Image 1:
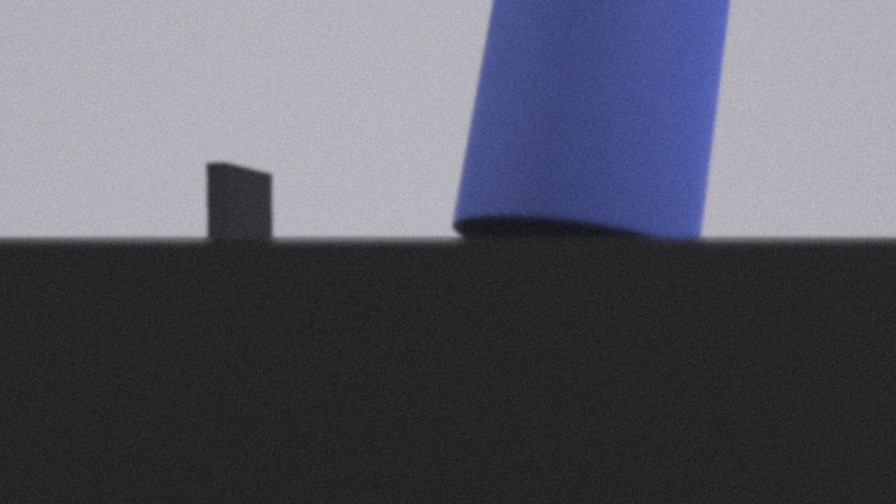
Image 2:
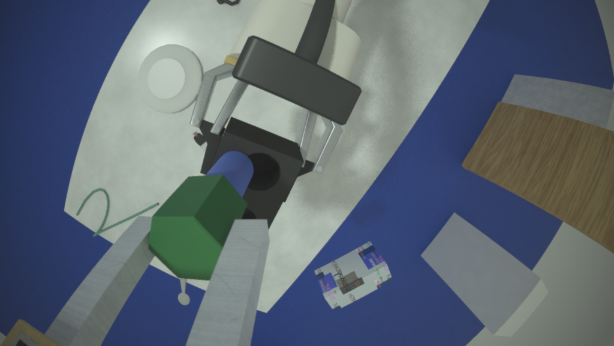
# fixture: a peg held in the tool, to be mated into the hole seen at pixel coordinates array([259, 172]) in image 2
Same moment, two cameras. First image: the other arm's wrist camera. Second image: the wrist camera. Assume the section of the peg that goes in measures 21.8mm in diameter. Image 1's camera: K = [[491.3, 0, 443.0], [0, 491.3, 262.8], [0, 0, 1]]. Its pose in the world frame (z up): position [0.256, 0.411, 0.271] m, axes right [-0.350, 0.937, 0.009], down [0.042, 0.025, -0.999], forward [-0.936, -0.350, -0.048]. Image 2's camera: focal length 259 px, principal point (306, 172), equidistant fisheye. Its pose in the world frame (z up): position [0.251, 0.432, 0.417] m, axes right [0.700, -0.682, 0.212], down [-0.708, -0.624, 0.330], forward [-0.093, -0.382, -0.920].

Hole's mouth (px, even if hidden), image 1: (410, 267)
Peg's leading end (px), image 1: (567, 246)
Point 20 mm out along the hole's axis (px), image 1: (411, 52)
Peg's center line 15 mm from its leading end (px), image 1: (590, 94)
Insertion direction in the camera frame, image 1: [0.00, 0.99, -0.10]
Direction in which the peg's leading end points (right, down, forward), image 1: [-0.18, 0.98, -0.11]
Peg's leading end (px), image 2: (235, 168)
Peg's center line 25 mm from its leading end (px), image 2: (223, 187)
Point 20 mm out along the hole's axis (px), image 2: (259, 189)
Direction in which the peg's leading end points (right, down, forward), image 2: [0.01, -0.40, 0.92]
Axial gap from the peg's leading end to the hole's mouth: 2.1 mm
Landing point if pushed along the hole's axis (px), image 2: (235, 167)
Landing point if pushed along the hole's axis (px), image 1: (567, 269)

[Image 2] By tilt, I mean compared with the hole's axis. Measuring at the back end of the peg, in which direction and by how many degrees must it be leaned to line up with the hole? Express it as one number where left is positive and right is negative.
-10°

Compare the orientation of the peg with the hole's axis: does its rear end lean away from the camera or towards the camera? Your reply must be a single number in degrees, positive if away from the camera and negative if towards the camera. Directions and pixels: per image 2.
-2

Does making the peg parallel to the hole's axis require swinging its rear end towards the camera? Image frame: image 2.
No

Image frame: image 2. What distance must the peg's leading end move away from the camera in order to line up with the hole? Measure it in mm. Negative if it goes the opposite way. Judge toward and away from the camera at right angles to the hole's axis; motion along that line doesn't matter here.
2.0

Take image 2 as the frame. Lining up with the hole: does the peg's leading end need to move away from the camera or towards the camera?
Away

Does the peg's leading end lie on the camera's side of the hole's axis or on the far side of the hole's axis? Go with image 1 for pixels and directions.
Far side

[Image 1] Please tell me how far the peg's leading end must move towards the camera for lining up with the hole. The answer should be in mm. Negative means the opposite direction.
3.2
